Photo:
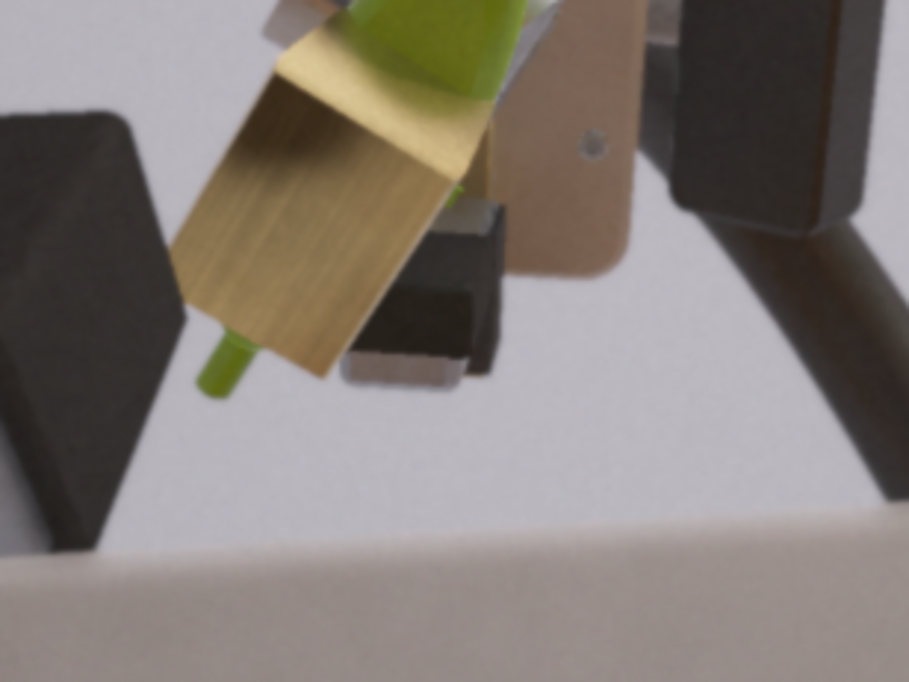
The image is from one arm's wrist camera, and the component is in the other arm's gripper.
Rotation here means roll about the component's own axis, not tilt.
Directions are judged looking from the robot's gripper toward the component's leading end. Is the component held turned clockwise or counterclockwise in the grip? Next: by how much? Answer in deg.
30 degrees counterclockwise
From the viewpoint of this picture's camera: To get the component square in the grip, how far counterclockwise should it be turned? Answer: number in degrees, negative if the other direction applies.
30
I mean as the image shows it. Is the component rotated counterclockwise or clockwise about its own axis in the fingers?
Clockwise
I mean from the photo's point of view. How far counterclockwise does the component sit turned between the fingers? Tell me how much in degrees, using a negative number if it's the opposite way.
-30
